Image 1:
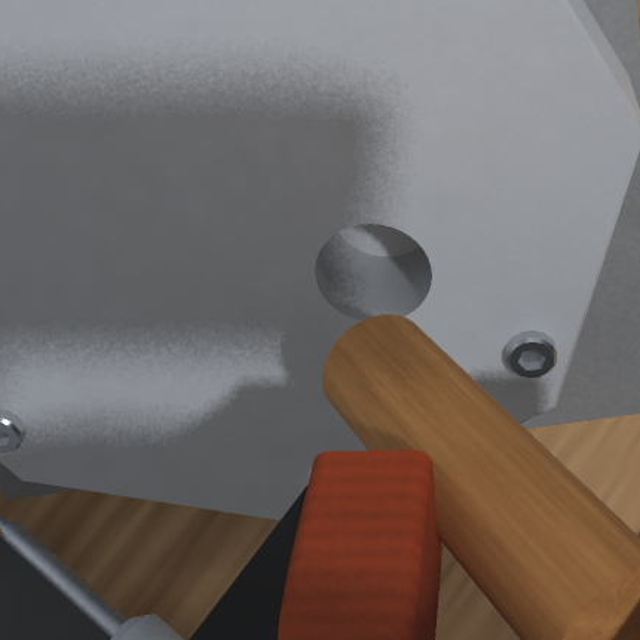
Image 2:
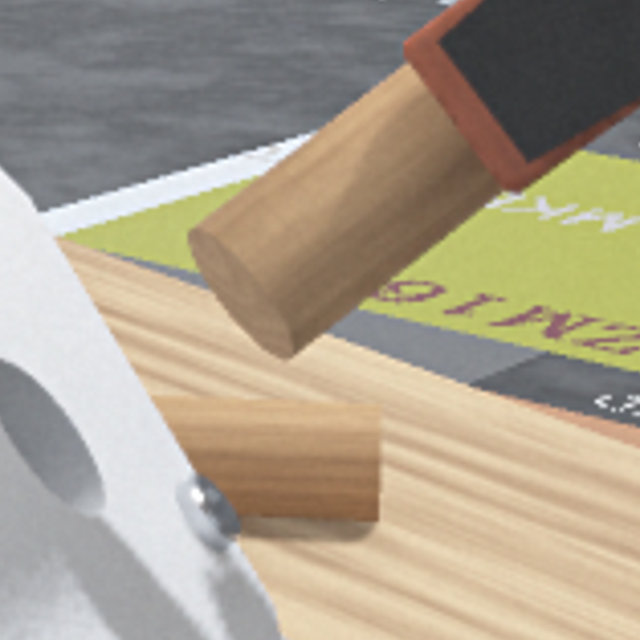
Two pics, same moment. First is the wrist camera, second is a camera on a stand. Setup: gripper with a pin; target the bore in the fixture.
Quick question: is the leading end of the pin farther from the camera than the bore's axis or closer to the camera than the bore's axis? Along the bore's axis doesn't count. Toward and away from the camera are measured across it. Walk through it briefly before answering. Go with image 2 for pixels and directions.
Image 2: tip at [240, 294], bore at [46, 436]
Image 1: tip at [375, 366], bore at [373, 274]
Let g be the gap along the axis, d the offset away from image 2's camera, and s the offset downward in image 2
s ≈ -0.1 mm
In image 2 it looks 17.6 mm out along the axis: 0.94 g + 0.33 d = 17.6
In image 1 it looks 1.8 mm across the axis (right is positive): 0.97 d + 0.24 s = 1.8
Solving: g = 18.1 mm, d = 1.9 mm
Answer: farther

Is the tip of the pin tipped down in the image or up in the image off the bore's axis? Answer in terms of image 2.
down

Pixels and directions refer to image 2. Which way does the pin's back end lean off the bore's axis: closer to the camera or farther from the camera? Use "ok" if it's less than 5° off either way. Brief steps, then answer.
If it were straight, the pin would be seen about 74° from end-on
It's seen about 105° from end-on
Its back end leans 105 - 74 = 31° farther from the camera, so its tip points closer to the camera
Answer: farther

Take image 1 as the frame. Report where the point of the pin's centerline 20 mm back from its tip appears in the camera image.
[474, 473]

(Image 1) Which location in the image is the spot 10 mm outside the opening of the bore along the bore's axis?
[365, 323]

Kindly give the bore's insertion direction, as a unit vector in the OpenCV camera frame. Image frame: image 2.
[-0.76, 0.60, 0.26]

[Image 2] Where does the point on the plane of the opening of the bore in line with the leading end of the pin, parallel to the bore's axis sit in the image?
[52, 431]

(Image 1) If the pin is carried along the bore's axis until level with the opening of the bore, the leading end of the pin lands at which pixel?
[389, 273]

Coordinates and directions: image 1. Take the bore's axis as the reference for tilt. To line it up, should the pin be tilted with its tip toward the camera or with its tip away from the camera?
Tilt it 10° with its tip toward the camera.

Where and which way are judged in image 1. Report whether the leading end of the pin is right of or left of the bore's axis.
right

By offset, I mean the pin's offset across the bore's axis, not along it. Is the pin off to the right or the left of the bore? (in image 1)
It's off to the right.
